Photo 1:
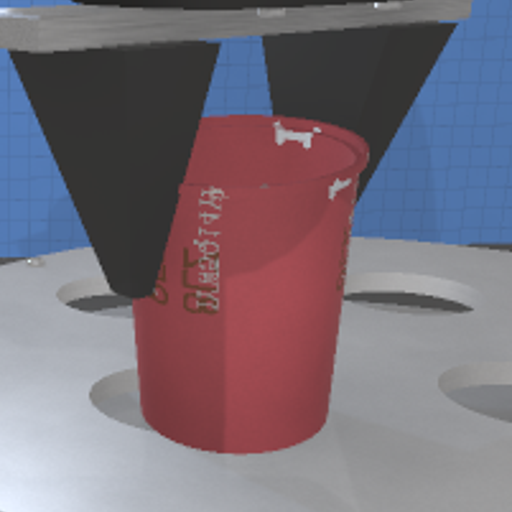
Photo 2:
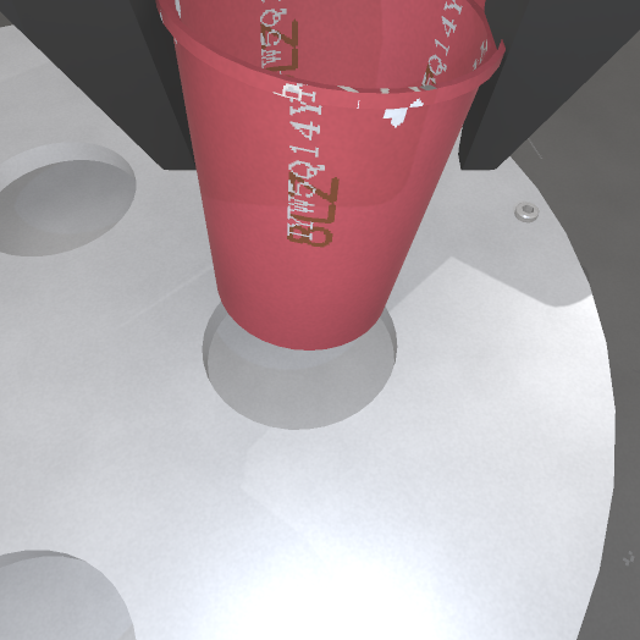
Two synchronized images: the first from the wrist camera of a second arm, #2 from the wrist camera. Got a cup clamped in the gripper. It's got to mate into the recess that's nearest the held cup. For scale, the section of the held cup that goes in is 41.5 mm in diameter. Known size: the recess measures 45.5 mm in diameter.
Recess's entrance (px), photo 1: [184, 398]
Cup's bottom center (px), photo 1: [232, 406]
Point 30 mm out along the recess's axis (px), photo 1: [191, 277]
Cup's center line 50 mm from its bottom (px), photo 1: [236, 199]
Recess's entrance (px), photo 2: [299, 340]
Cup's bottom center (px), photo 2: [303, 280]
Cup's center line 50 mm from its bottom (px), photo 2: [328, 71]
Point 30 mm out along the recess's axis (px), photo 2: [292, 250]
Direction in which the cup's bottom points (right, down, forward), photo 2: [-0.12, 0.53, 0.84]
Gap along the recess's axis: 3 mm
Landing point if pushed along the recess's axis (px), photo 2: [304, 288]
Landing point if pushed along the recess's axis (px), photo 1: [231, 418]

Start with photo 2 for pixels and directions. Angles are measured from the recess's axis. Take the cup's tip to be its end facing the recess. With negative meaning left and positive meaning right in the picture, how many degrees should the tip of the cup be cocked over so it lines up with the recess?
7°

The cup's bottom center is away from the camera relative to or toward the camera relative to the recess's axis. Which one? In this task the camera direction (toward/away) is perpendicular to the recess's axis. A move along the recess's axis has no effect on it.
Away

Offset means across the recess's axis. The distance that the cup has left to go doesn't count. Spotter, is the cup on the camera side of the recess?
No

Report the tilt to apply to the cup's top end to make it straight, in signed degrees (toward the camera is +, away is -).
+2°
